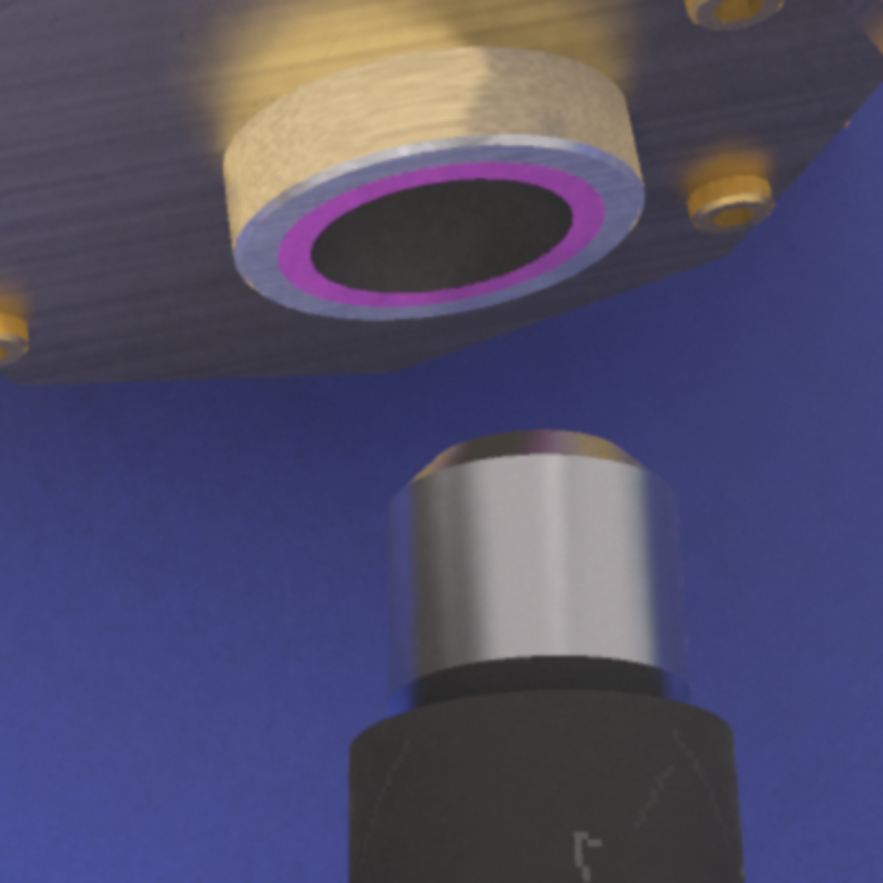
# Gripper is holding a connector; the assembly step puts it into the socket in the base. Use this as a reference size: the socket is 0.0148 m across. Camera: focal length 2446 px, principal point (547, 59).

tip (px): (530, 469)
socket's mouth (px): (442, 237)
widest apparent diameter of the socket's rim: 265 px
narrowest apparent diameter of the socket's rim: 108 px
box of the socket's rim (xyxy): [310, 177, 572, 293]
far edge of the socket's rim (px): (452, 288)
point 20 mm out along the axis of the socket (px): (500, 585)
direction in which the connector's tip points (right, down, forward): [-0.04, -0.85, 0.52]
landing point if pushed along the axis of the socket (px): (479, 179)
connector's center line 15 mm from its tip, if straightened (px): (583, 769)
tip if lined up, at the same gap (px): (489, 518)
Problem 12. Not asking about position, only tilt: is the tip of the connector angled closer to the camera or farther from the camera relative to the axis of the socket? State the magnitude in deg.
farther, 3.6°
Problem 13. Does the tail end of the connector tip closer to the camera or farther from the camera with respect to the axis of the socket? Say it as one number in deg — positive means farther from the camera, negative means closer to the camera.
-3.6
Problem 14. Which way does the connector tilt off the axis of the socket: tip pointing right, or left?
right
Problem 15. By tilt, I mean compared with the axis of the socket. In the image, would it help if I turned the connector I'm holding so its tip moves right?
No
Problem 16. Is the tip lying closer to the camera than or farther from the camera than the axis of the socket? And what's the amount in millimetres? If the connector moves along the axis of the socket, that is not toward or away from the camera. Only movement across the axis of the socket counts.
closer, 6.7 mm
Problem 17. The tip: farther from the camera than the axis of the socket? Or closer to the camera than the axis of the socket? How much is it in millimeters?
closer, 6.7 mm
